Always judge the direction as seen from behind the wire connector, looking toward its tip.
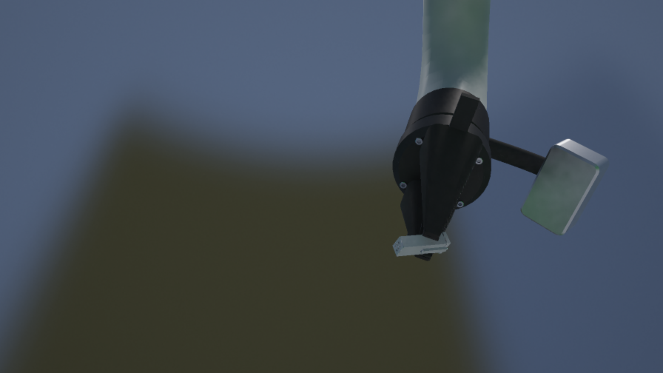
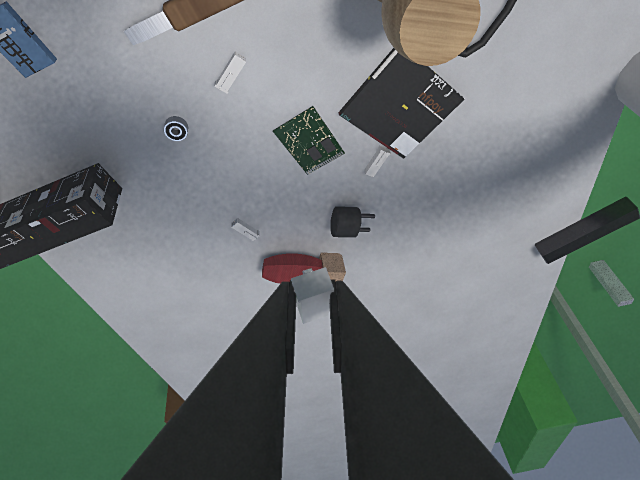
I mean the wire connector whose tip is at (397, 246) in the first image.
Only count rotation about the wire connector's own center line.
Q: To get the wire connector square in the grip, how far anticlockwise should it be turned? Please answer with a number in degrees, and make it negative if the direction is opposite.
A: -18.1
